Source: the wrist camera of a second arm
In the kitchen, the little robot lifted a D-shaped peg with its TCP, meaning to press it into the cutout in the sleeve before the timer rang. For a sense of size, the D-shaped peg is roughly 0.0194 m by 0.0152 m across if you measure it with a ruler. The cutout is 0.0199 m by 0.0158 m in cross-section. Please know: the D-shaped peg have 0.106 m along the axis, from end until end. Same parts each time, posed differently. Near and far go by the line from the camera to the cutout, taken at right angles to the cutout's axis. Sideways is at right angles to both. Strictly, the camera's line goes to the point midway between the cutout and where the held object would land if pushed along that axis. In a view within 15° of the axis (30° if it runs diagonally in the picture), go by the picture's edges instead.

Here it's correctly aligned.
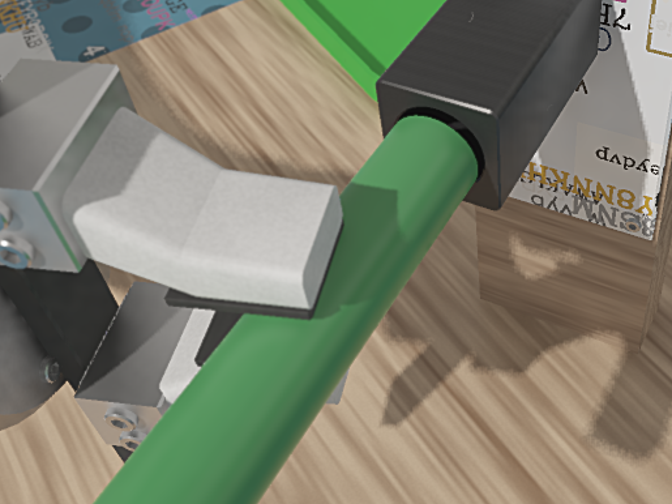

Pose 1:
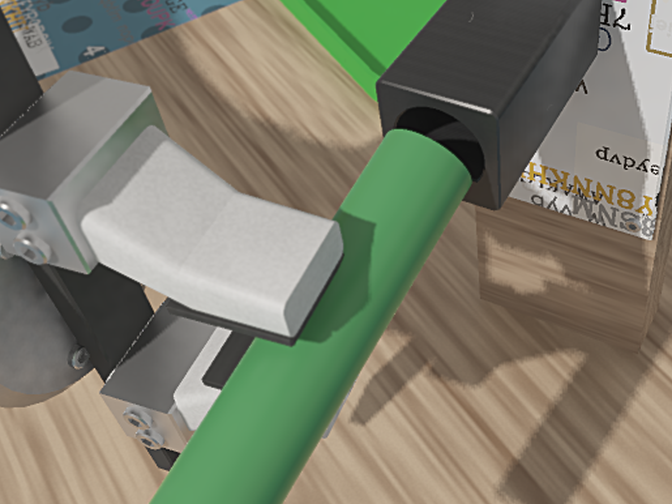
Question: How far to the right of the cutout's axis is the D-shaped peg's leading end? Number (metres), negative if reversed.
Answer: -0.0002

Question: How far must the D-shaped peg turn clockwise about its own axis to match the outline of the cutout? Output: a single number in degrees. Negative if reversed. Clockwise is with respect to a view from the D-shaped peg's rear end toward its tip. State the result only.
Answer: 2

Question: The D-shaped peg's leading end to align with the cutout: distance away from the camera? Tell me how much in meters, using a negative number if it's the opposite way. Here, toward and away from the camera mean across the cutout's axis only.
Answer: 0.0001

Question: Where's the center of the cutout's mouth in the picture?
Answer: (438, 148)

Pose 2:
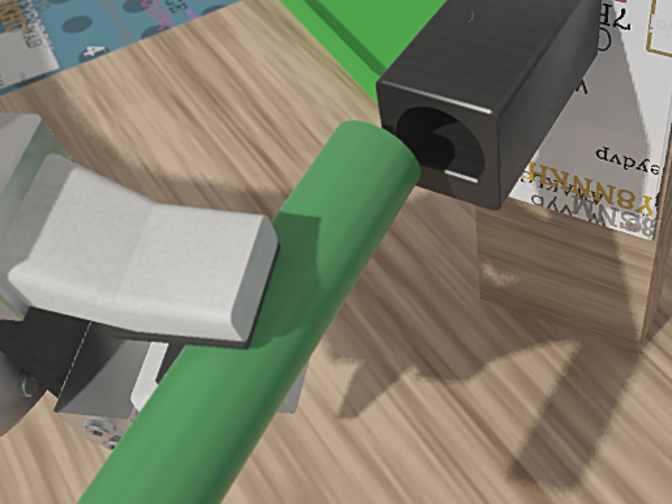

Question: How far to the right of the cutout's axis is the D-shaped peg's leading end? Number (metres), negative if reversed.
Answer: -0.0089

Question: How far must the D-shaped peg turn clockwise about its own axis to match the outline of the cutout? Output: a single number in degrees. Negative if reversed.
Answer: 13

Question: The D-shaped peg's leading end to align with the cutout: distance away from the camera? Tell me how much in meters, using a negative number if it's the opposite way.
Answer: -0.0060

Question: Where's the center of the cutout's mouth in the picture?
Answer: (438, 148)

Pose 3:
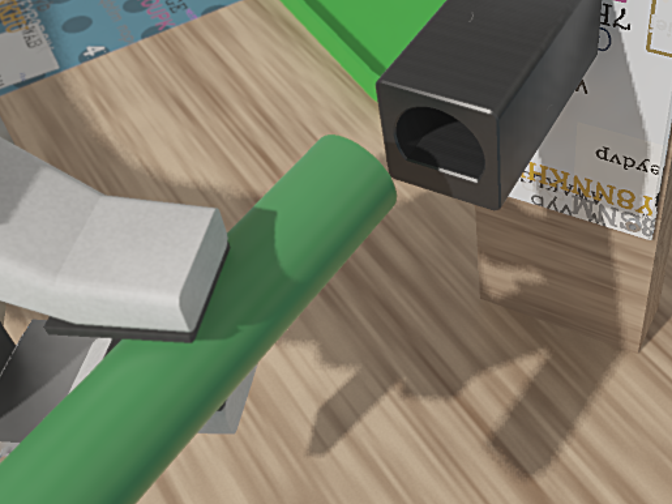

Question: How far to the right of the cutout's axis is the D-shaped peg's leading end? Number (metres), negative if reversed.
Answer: -0.0099

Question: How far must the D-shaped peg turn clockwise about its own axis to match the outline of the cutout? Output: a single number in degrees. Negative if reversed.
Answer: -15

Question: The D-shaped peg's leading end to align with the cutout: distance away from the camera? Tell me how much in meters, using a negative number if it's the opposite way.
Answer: -0.0058

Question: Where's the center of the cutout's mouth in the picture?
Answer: (438, 148)

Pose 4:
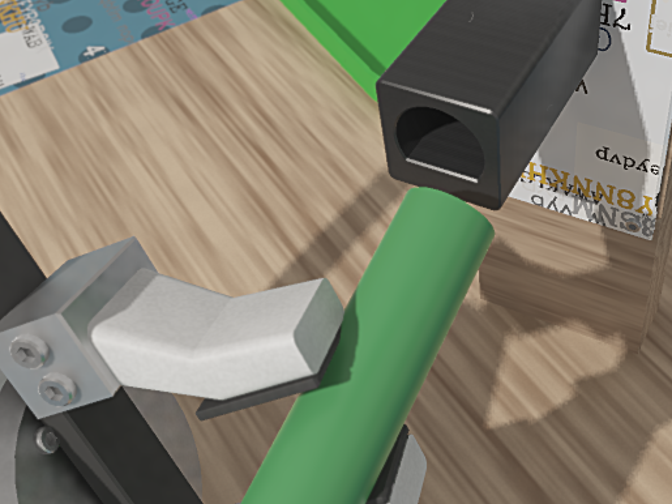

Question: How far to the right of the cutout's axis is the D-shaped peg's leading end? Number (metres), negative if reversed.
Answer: 0.0094

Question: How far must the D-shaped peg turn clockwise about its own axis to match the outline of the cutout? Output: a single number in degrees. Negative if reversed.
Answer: -2

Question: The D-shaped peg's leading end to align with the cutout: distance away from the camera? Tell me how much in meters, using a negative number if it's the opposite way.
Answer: -0.0030

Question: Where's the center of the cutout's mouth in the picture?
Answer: (438, 148)

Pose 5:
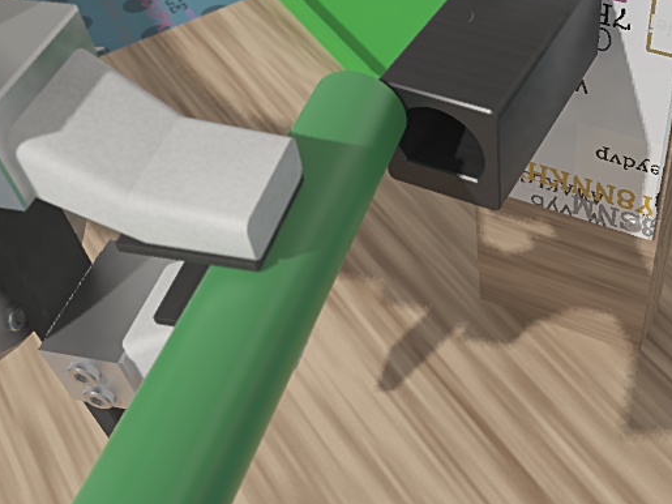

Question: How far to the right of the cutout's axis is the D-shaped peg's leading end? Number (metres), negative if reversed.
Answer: -0.0168

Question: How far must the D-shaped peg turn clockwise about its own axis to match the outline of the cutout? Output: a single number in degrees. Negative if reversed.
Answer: 18

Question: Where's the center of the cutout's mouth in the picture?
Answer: (438, 148)

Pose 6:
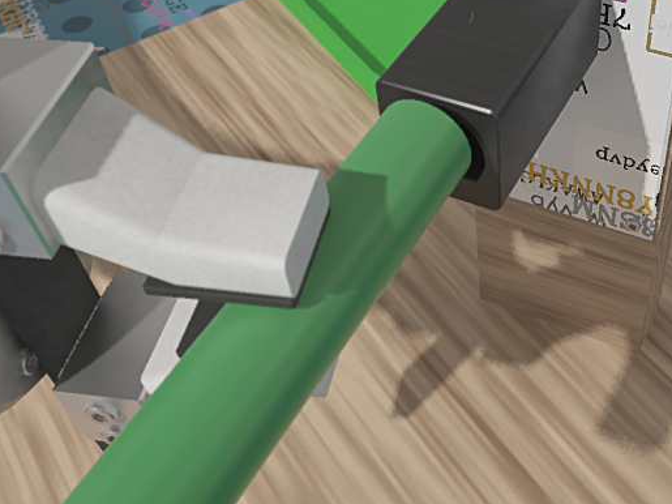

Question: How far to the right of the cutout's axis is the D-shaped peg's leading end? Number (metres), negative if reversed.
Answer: -0.0029

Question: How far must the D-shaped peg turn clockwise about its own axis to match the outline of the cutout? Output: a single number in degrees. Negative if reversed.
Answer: 0

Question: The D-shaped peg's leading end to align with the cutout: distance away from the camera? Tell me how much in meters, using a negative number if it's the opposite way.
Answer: 0.0050

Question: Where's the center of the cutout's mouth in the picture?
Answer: (438, 148)

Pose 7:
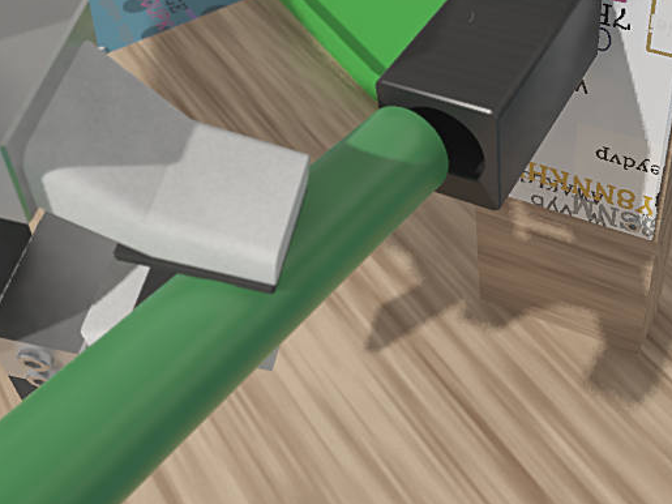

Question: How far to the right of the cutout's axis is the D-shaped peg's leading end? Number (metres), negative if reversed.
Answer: -0.0050

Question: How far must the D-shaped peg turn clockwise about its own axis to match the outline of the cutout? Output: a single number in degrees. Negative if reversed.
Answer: -3

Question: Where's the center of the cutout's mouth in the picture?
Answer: (438, 148)
